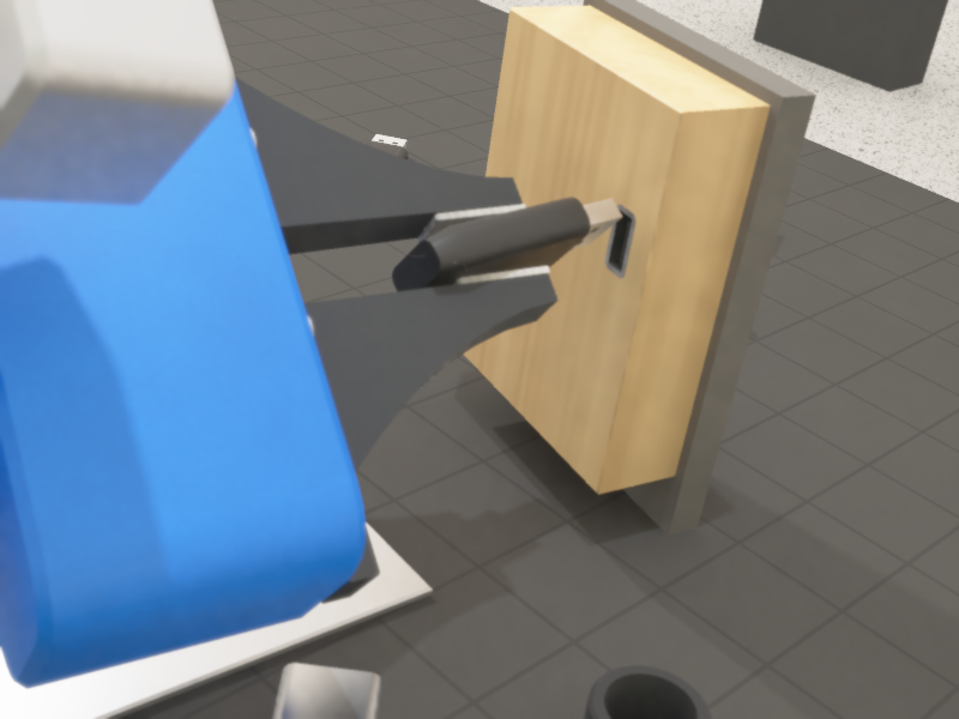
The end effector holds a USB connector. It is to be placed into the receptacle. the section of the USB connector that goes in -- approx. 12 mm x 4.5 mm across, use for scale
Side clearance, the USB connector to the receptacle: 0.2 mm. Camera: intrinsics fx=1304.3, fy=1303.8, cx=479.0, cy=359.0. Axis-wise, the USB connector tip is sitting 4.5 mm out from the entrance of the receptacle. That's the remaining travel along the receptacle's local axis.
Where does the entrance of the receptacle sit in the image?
(620,241)

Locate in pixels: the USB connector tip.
(600,222)

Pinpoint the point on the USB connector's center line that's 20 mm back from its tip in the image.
(532,240)

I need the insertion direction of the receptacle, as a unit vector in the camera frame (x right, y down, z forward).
[0.86, -0.15, 0.48]

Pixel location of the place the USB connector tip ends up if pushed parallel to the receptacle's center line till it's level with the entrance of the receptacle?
(618,219)

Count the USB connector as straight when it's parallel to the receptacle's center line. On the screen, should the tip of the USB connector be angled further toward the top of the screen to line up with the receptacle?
No

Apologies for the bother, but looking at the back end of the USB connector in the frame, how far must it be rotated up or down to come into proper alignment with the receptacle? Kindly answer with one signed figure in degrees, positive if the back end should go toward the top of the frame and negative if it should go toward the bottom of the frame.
+6°

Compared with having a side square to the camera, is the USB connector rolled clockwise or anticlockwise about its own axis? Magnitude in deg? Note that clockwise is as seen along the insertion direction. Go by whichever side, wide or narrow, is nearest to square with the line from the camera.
19° anticlockwise

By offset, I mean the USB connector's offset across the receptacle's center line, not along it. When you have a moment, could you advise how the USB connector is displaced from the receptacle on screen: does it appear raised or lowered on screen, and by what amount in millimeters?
Raised, 4 mm

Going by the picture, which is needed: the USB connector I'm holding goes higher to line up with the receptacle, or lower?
lower

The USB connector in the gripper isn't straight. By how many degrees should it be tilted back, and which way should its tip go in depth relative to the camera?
12°, tip toward the camera

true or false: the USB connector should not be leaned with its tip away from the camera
true

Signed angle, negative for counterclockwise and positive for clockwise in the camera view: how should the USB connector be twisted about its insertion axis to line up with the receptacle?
-36°
